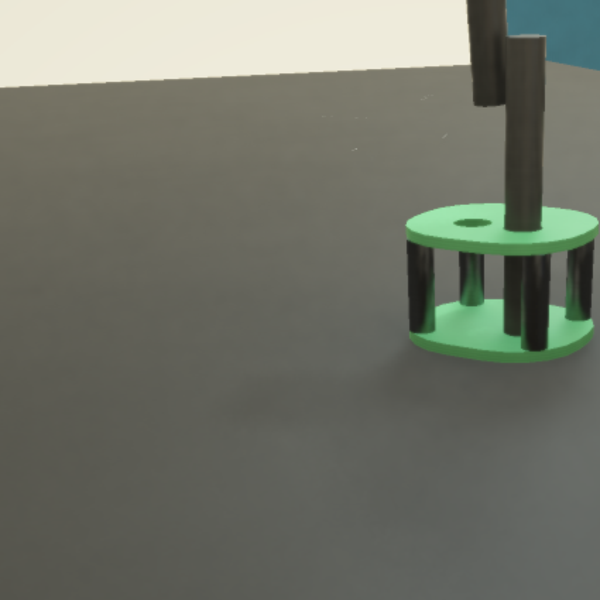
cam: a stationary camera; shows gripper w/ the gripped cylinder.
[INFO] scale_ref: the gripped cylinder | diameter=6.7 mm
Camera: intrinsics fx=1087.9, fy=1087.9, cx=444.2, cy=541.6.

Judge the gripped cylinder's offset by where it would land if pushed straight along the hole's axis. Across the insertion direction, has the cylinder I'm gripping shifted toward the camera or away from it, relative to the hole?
It has shifted away from the camera.

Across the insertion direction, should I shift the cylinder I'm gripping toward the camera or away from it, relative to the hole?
I should shift it toward the camera.

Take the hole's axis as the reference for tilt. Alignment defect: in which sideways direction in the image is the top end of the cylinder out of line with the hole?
Left

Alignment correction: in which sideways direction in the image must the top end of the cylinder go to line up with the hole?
Right

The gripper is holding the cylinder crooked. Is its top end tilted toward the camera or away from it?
toward

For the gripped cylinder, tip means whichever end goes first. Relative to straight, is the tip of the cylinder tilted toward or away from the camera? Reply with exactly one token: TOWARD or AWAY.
AWAY

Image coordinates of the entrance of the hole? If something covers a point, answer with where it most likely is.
(472, 222)

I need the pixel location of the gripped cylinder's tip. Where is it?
(492, 102)

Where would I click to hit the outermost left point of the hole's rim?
(453, 223)

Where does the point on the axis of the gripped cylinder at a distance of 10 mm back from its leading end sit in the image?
(488, 41)

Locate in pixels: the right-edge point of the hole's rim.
(492, 222)

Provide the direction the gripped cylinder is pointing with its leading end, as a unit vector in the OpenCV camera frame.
[0.09, 0.84, 0.54]

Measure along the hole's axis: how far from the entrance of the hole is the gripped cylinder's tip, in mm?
20.4 mm

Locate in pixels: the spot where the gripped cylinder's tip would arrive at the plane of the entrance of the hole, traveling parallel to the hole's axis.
(491, 220)

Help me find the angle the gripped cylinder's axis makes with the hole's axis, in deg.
5.9 degrees
